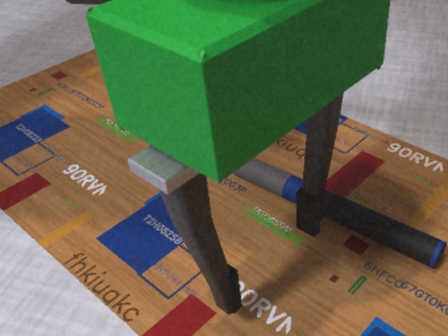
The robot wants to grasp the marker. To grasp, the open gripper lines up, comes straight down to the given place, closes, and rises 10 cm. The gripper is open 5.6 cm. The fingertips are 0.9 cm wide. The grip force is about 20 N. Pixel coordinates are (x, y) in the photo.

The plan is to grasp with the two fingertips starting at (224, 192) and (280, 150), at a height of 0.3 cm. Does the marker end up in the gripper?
Yes.
